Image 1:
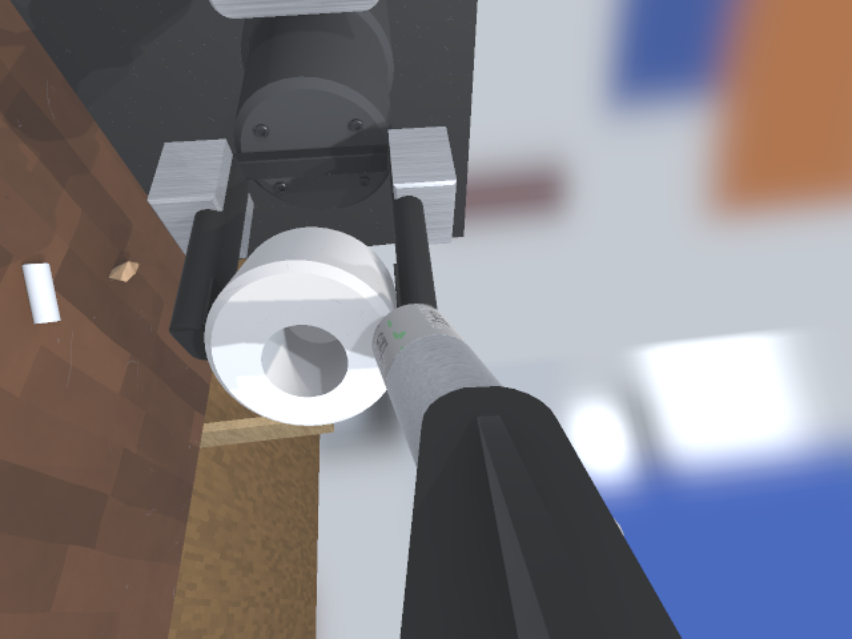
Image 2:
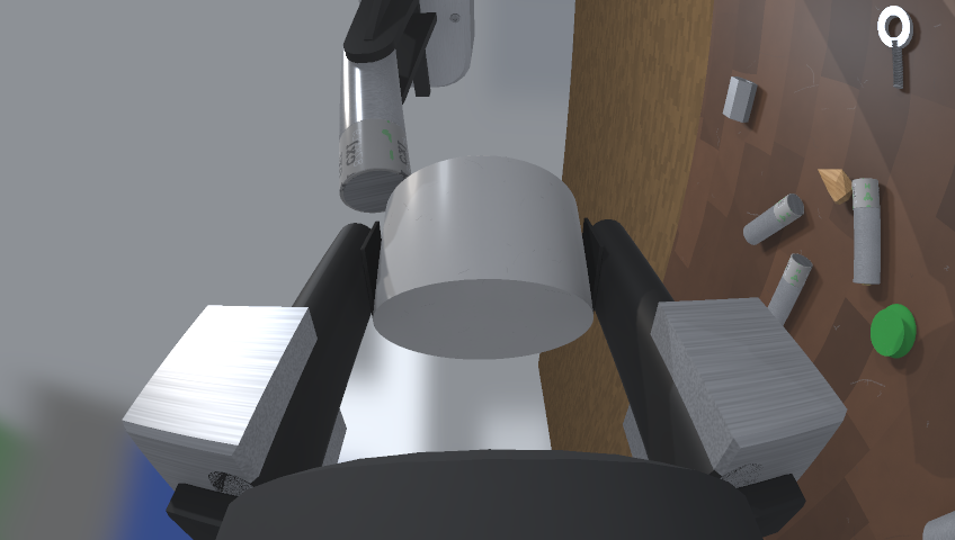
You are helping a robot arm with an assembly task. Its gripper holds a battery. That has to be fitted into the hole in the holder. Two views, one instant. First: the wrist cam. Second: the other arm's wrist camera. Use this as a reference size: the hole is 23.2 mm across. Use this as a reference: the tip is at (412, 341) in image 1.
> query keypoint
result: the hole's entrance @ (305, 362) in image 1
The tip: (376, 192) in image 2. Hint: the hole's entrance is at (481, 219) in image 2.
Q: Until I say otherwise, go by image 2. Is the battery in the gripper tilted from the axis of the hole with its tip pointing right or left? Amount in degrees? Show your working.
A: Tip at (376, 192)
50 mm back along its center line: (369, 83)
If it were straight, that would be at (396, 86)
The difference has a component of 26.5 px left
At about 2.77 px/mm, that's 26.5 / 2.77 = 9.6 mm
Its rear end leans asin(9.6 / 50) = 11° that way, so its tip points right
=> Right, 11 degrees
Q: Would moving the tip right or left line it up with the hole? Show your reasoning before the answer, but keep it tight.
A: Tip at (376, 192), hole at (481, 219)
Gap along the axis ≈ 5.4 mm
Pushed straight in, it lands at (374, 208)
Its miss has a component of 108.6 px left
Scale that way ≈ 3.62 px/mm
Offset = 108.6 / 3.62 = 30.0 mm
=> Right
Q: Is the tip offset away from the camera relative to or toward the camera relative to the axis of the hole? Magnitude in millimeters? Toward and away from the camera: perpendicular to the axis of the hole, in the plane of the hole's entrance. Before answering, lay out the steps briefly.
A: Image 2: tip at (376, 192), hole at (481, 219)
Image 1: tip at (412, 341), hole at (305, 362)
Let g be the gap along the axis, d the offset away from image 2's camera, and s the offset to the right in image 2
s ≈ -30.0 mm
In image 2 it looks 8.4 mm out along the axis: 0.82 g - 0.57 d - 0.09 s = 8.4
In image 1 it looks -11.6 mm out along the axis: 0.55 g + 0.72 d + 0.43 s = -11.6
Solving: g = 5.4 mm, d = -2.3 mm
=> Toward, 2.3 mm
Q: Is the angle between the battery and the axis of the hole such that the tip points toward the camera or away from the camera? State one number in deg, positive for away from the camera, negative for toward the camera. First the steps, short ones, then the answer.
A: Tip at (376, 192)
50 mm back along its center line: (369, 83)
If it were straight, that would be at (396, 86)
The difference has a component of 3.5 px toward the camera
At about 2.19 px/mm, that's 3.5 / 2.19 = 1.6 mm
Its rear end leans asin(1.6 / 50) = 2° that way, so its tip points away from the camera
=> 2
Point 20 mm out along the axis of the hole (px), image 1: (292, 408)
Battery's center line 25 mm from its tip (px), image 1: (441, 390)
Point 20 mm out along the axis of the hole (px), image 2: (480, 167)
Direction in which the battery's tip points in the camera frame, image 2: [0.19, 0.89, -0.42]
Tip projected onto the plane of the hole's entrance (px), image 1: (410, 331)
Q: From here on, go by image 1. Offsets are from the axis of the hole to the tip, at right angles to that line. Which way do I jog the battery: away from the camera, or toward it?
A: away
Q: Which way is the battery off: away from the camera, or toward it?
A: toward
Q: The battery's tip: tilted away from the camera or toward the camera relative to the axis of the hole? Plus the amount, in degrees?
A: Away, 6 degrees
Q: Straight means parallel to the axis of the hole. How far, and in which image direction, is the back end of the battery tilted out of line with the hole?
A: 10° to the right
